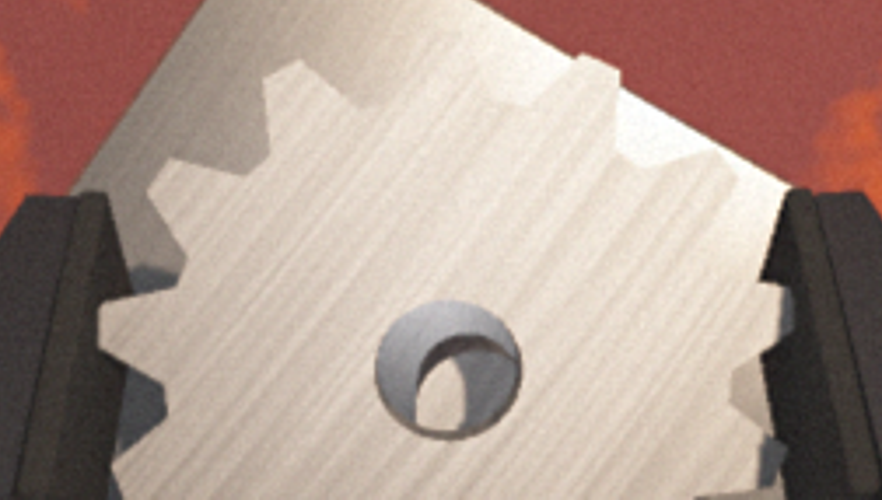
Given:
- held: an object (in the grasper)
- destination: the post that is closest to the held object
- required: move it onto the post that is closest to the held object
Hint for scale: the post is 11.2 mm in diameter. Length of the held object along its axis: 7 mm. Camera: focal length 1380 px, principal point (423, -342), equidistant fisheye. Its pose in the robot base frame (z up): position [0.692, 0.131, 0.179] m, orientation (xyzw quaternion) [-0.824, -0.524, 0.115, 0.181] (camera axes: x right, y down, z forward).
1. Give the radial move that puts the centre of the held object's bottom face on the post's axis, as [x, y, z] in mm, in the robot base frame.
[5.8, 0.5, 0.0]

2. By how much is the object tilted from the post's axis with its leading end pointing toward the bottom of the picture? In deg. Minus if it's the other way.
0

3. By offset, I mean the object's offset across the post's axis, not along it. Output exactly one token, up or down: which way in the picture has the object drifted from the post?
up

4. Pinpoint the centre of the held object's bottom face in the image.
(447, 364)

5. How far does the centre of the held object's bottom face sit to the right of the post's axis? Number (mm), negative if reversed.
-2.9

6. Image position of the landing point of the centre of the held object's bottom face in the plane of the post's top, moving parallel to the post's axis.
(445, 357)

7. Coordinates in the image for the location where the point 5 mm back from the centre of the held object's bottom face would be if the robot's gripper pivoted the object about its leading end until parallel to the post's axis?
(448, 368)

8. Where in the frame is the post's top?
(478, 410)

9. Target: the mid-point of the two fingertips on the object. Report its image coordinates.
(445, 260)

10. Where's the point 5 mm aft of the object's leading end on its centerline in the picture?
(448, 368)

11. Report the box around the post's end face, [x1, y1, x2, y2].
[416, 351, 540, 469]

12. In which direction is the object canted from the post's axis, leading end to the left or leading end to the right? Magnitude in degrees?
0 degrees

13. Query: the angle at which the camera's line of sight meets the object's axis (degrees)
5

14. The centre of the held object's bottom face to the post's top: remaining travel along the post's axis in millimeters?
Hard to tell when looking along the axis: about 3 to 17 mm. A side view would settle it.

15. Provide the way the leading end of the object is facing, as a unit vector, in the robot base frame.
[0.00, 0.00, -1.00]

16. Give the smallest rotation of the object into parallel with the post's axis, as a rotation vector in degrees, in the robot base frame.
[0, 0, 0]
